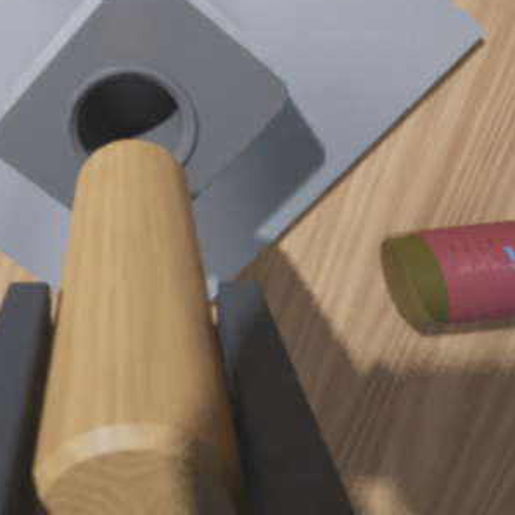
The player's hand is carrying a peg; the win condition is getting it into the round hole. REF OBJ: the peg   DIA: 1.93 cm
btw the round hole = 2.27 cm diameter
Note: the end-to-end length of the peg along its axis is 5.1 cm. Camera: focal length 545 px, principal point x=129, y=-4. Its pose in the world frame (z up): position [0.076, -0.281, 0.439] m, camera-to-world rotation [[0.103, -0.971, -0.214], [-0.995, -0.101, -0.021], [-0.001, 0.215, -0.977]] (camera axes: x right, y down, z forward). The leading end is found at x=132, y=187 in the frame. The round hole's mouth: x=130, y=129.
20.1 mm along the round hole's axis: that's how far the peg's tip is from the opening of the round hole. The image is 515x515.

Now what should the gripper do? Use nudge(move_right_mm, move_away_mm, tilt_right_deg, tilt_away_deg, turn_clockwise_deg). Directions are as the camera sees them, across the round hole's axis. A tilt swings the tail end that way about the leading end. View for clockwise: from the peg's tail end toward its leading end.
nudge(-0.4, -1.0, 0, 0, 0)
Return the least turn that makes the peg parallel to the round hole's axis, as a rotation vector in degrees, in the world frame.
[0, 0, 0]
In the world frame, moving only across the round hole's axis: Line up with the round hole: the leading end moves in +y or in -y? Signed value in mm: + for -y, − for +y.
-0.5
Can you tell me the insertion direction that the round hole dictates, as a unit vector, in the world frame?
[0.00, 0.00, -1.00]
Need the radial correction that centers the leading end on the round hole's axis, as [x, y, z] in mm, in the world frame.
[0.9, 0.5, 0.0]
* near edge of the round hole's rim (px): x=129, y=79
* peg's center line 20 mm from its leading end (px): x=133, y=267
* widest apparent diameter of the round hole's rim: 108 px
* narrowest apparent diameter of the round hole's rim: 99 px
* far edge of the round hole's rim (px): x=130, y=178
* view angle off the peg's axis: 32°
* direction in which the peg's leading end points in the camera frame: [0.00, -0.21, 0.98]
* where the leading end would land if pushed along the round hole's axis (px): x=132, y=134
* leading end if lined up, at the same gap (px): x=129, y=182
